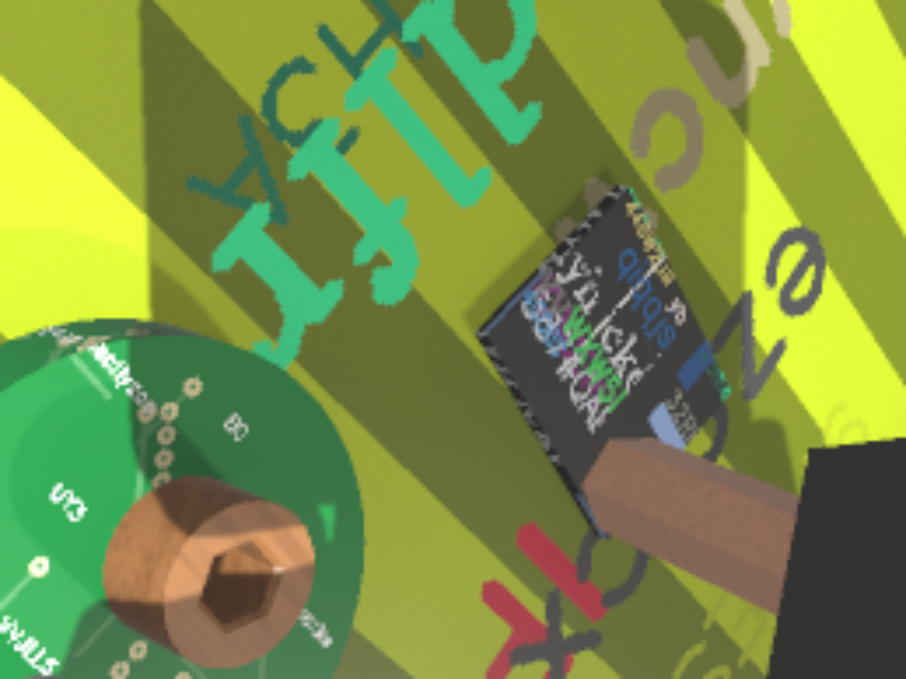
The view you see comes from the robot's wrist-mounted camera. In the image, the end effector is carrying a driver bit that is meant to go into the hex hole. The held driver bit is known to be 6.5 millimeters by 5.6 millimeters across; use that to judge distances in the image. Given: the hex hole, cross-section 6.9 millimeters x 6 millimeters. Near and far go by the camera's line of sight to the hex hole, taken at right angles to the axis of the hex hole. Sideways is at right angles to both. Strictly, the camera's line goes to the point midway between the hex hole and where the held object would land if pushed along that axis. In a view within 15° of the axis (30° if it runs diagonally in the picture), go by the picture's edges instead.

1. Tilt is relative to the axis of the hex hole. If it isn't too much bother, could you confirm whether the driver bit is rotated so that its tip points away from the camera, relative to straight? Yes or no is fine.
Yes

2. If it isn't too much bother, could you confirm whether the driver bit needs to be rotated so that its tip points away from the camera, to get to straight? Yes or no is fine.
No

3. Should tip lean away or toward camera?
toward

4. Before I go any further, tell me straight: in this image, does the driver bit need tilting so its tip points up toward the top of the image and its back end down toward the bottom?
No

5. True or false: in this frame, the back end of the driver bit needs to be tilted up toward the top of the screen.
True

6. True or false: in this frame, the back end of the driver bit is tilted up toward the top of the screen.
False

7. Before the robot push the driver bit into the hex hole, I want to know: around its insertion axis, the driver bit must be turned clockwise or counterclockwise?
Counterclockwise

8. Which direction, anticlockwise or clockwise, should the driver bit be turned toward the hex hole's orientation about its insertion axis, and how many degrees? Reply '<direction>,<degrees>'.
anticlockwise,15

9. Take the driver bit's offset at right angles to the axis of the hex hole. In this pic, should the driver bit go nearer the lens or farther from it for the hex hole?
Farther

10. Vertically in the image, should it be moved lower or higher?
Lower

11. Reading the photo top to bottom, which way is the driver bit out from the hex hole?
Toward the top
